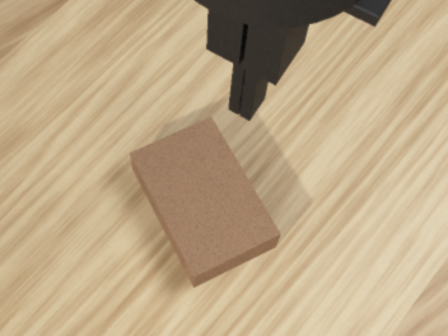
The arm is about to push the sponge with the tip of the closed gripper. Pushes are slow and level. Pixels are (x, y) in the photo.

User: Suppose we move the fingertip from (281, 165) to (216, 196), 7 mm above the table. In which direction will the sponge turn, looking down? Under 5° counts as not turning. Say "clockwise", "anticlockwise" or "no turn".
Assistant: no turn
